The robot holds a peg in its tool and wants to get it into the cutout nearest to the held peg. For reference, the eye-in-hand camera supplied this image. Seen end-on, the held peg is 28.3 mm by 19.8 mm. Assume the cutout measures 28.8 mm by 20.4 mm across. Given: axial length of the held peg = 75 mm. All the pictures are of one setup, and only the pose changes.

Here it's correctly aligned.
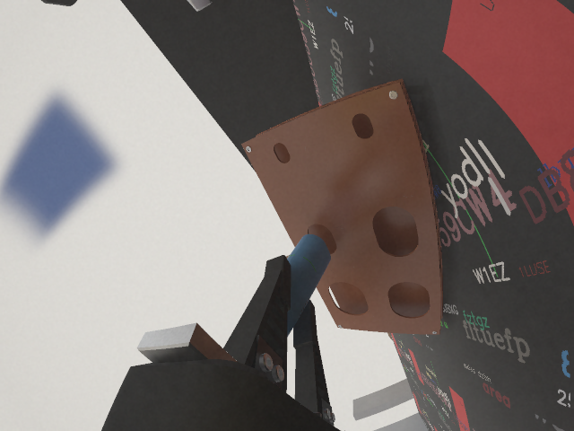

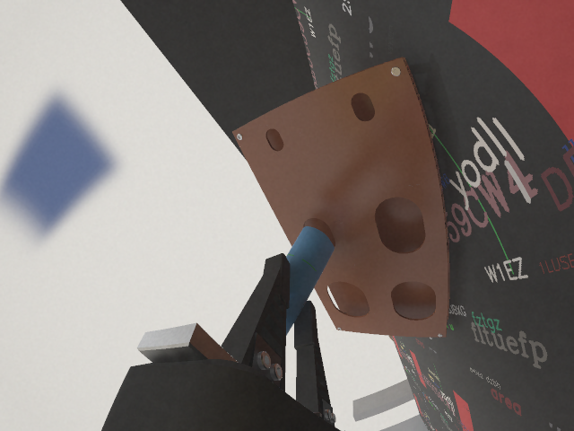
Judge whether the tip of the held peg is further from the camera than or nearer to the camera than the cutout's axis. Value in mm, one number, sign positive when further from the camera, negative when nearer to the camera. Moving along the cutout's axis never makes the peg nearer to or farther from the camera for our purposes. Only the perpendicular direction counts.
-1.7
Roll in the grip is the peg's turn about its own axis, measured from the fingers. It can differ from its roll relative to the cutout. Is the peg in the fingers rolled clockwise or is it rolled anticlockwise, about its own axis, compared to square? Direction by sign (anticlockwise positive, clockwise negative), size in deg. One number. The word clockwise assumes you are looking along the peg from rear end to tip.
-9
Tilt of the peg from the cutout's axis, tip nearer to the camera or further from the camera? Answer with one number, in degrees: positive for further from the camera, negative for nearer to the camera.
-21
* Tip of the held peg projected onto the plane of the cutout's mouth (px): (321, 234)
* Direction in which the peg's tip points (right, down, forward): [0.50, -0.77, 0.41]

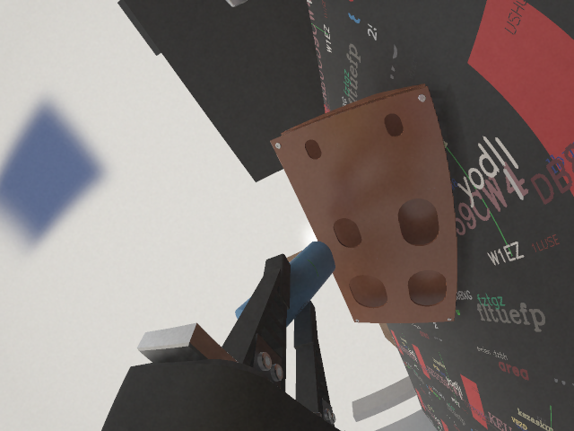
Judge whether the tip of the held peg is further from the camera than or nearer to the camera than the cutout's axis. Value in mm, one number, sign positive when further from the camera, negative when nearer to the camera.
8.1
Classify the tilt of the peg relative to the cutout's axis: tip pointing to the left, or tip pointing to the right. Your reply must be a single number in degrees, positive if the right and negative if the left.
11
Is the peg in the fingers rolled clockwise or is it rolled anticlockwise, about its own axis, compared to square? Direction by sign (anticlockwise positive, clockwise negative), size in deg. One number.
1
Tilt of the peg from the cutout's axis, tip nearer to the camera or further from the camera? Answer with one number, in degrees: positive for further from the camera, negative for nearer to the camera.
4
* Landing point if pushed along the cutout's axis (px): (332, 235)
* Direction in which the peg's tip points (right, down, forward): [0.58, -0.39, 0.71]

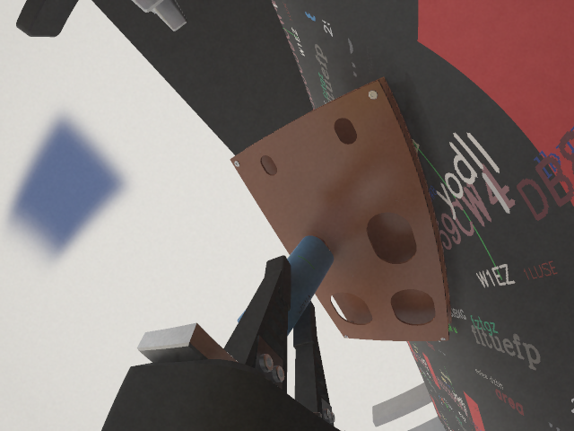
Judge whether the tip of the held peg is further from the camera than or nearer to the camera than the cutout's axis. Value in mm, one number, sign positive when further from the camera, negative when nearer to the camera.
-2.1
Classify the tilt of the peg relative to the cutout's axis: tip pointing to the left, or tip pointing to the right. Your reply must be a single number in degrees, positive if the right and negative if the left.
2
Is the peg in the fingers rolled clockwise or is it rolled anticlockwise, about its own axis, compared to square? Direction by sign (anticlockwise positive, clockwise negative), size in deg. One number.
19
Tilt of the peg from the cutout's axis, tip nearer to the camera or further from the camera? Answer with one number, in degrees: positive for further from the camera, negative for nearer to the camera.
1
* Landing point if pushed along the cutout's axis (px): (318, 249)
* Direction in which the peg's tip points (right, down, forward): [0.50, -0.52, 0.69]

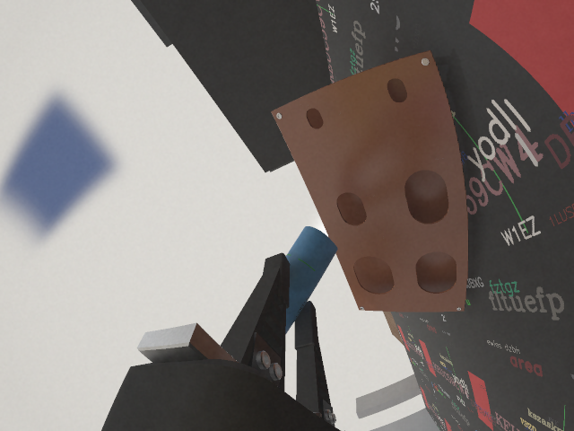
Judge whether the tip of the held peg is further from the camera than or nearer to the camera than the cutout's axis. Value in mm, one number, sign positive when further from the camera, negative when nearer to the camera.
7.8
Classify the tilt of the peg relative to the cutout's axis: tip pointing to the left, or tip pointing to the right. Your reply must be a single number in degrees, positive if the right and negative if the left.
1
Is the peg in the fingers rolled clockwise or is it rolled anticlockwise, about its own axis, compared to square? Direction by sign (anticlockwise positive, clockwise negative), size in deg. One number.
1
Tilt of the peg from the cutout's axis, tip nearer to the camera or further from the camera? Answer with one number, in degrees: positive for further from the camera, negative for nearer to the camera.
-26
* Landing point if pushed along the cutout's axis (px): (337, 211)
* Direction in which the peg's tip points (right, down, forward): [0.53, -0.78, 0.32]

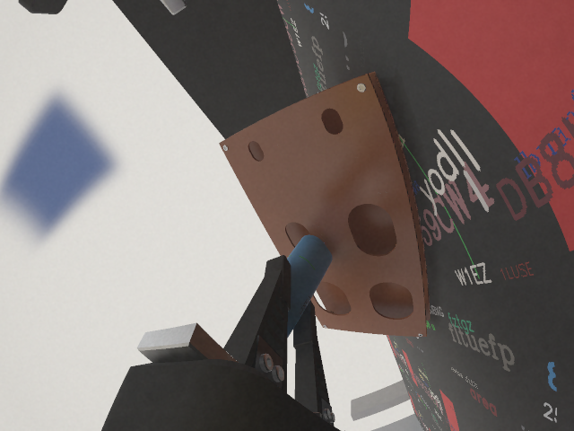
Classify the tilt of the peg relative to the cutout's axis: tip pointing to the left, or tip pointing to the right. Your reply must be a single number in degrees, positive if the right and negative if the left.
1
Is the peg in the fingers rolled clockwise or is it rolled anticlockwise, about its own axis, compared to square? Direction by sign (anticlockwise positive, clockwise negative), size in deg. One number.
13
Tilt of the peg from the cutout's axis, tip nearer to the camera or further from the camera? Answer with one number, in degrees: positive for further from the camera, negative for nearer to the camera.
1
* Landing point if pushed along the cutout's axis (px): (318, 247)
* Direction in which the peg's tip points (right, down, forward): [0.48, -0.53, 0.70]
